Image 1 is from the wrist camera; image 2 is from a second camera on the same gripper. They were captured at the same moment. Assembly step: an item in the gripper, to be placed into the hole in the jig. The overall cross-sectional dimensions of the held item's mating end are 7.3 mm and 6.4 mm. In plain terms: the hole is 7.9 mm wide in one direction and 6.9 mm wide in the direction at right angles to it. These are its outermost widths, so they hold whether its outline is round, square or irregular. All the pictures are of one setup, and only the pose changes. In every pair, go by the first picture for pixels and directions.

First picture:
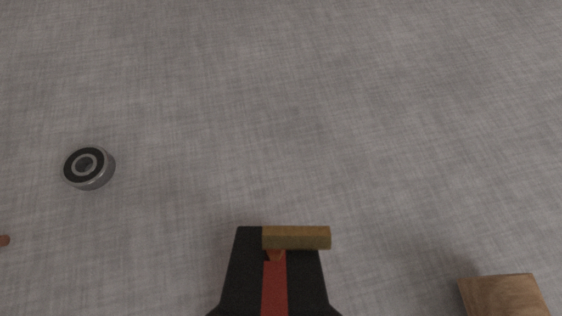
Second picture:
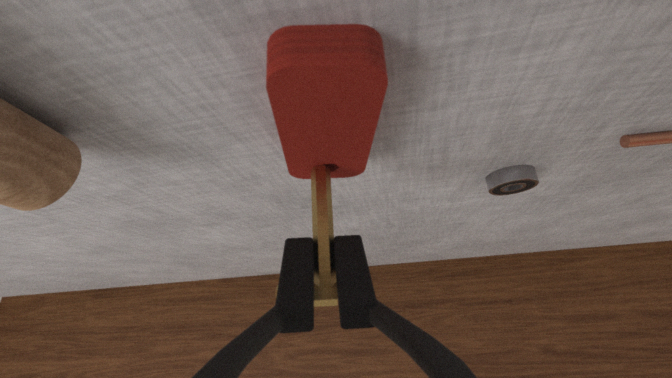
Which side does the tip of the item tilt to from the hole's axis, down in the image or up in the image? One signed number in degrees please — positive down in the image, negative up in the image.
0

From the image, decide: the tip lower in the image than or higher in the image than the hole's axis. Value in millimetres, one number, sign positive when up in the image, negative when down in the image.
-0.3

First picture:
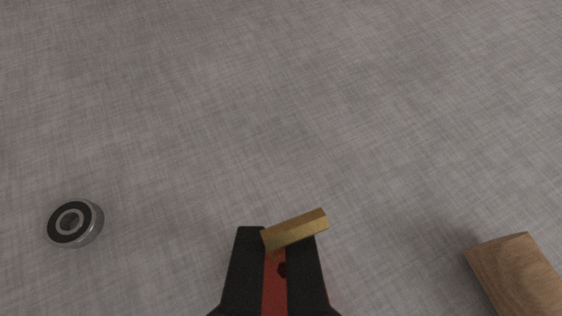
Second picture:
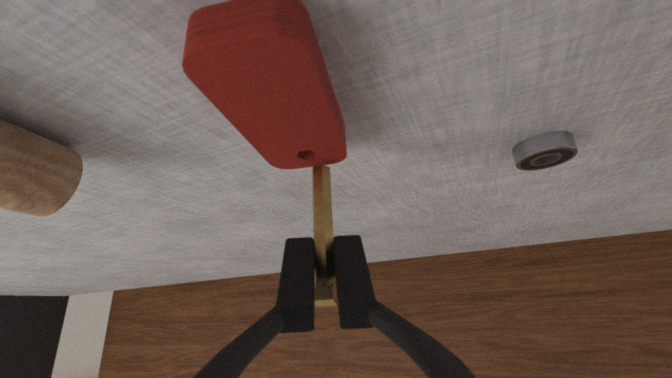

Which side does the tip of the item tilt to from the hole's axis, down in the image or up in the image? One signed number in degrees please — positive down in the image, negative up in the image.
0

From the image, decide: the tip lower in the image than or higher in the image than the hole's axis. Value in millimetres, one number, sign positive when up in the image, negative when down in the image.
6.4

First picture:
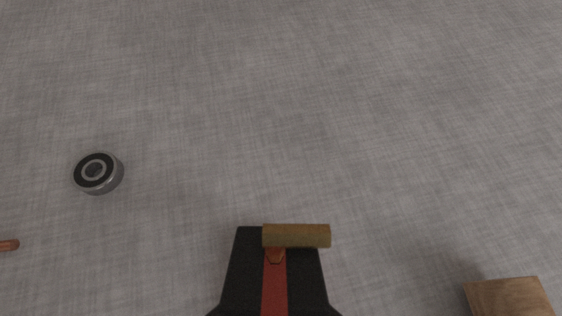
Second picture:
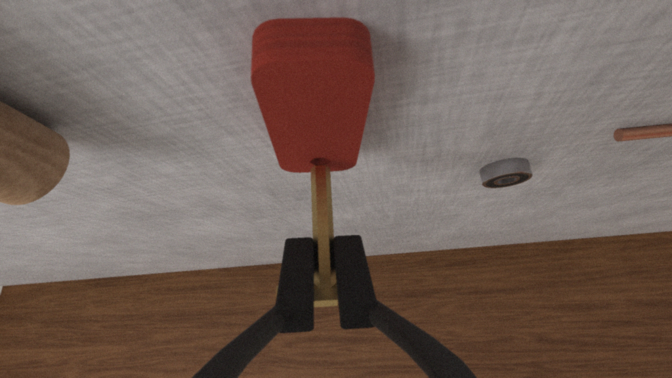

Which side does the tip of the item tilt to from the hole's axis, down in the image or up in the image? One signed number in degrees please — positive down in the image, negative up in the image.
0

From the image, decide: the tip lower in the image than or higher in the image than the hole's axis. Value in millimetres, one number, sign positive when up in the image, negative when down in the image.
0.0

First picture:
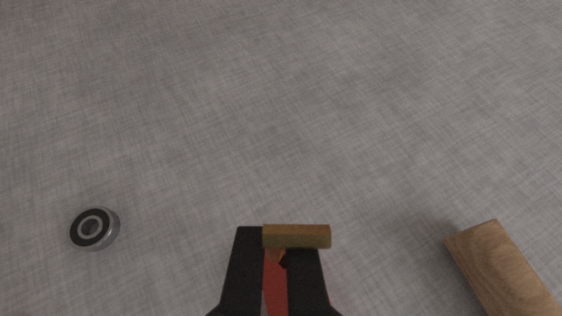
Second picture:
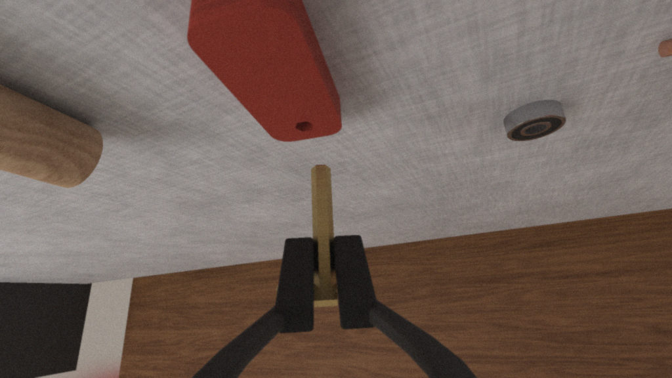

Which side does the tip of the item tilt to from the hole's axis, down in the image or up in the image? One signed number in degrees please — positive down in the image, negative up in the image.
-1

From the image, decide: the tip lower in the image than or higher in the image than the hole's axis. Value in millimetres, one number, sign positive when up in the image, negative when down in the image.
0.8

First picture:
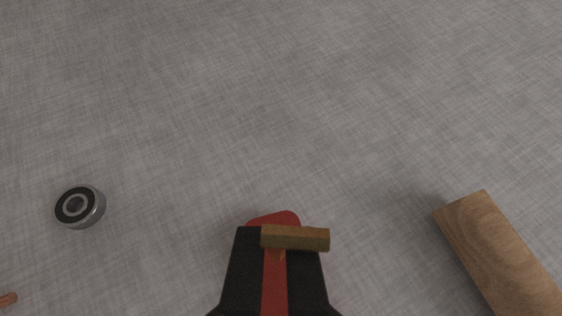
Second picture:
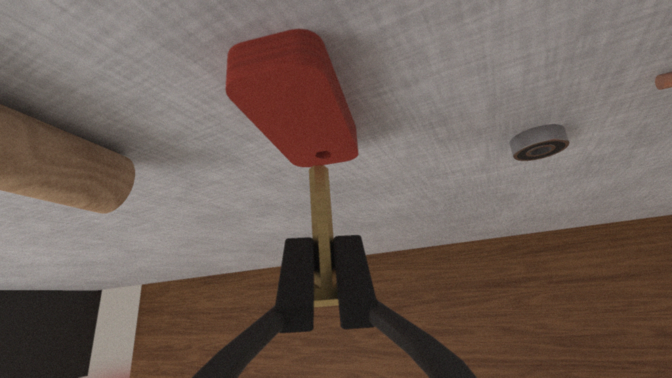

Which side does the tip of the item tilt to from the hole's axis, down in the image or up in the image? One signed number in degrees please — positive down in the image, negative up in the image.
-1

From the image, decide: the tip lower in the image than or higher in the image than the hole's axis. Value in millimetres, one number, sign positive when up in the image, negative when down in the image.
-10.5
